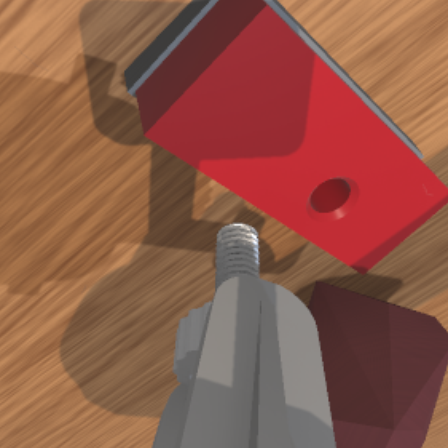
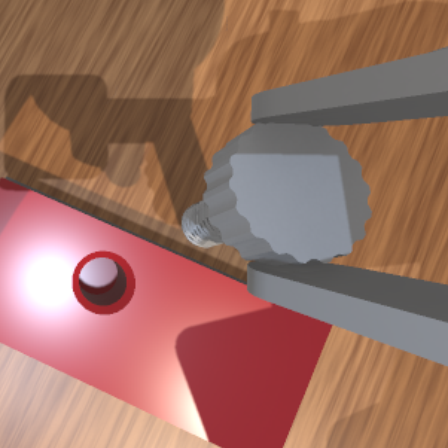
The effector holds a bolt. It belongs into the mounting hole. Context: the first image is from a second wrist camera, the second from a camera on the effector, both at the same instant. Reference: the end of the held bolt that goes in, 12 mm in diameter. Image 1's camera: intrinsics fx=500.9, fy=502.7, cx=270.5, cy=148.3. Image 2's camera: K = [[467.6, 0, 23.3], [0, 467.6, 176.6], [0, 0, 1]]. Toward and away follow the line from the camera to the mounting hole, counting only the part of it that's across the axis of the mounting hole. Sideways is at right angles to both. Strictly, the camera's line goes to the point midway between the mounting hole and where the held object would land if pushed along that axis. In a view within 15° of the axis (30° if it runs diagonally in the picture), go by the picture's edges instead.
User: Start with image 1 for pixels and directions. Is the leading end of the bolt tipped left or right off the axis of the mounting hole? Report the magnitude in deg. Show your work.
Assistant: Leading end at (237, 235)
10 mm back along its center line: (237, 265)
If it were straight, that would be at (246, 260)
The difference has a component of 10.5 px left
At about 3.73 px/mm, that's 10.5 / 3.73 = 2.8 mm
Its rear end leans asin(2.8 / 10) = 16° that way, so its leading end points right
Final answer: 16° right

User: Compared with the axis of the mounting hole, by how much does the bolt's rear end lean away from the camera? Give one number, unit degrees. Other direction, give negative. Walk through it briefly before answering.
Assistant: Leading end at (237, 235)
10 mm back along its center line: (237, 265)
If it were straight, that would be at (246, 260)
The difference has a component of 0.8 px away from the camera
At about 2.52 px/mm, that's 0.8 / 2.52 = 0.3 mm
Its rear end leans asin(0.3 / 10) = 2° that way, so its leading end points towards the camera
Final answer: 2

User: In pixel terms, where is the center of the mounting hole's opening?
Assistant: (333, 200)

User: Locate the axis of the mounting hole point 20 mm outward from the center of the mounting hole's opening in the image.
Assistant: (362, 247)

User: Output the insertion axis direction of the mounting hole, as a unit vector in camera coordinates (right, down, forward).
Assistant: [-0.30, -0.54, 0.78]

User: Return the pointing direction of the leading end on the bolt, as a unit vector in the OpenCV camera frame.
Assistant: [-0.05, -0.67, 0.74]

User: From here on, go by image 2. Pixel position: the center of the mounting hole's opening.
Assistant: (103, 282)

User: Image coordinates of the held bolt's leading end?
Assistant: (201, 225)

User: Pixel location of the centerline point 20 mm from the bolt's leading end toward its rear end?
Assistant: (244, 209)

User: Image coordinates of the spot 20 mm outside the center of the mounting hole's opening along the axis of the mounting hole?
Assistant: (113, 295)

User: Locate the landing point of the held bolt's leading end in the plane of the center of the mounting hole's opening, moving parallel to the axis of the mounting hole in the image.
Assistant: (199, 225)

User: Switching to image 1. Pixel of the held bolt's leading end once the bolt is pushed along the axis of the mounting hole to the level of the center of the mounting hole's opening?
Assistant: (236, 231)

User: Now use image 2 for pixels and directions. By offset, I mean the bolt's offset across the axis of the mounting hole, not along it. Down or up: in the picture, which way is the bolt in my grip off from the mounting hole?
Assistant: up

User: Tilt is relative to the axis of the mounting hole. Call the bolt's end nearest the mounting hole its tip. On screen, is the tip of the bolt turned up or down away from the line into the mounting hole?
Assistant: down
